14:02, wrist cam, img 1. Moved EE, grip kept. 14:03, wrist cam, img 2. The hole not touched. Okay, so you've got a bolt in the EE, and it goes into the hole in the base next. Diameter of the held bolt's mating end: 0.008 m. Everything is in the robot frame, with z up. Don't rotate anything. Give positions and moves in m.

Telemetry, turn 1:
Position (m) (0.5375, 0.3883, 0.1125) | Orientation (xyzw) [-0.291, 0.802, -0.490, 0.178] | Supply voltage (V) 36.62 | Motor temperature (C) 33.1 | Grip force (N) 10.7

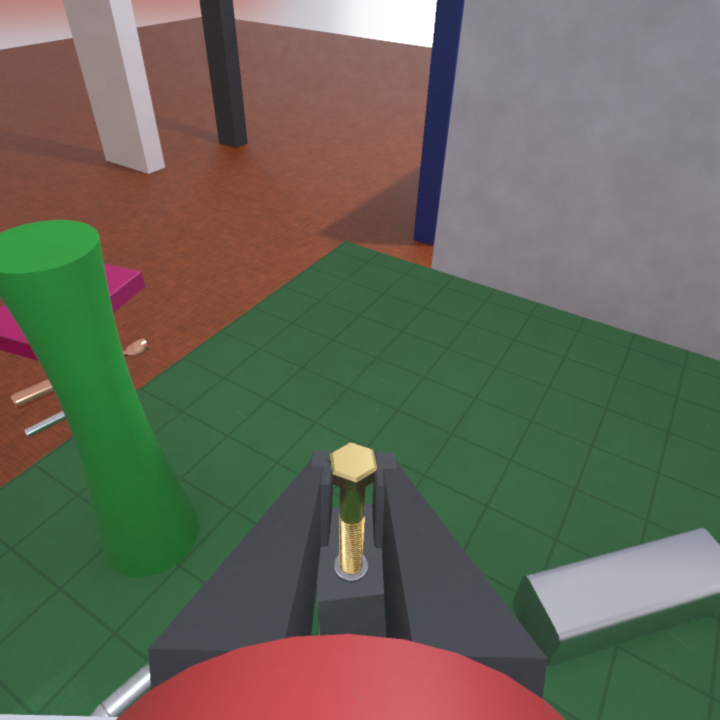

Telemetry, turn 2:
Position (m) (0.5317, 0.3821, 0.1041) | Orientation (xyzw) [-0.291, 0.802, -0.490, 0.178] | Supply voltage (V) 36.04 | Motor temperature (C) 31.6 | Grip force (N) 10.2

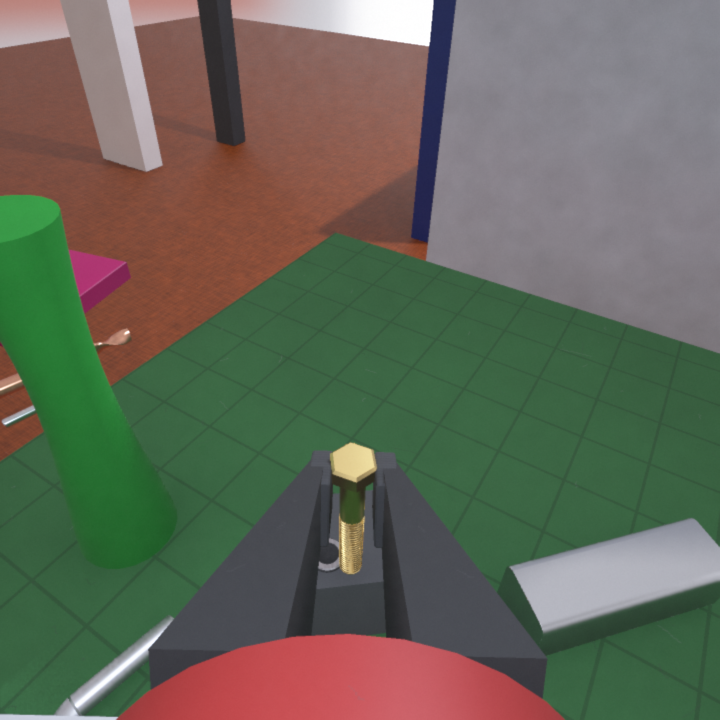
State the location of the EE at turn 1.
(0.5375, 0.3883, 0.1125)
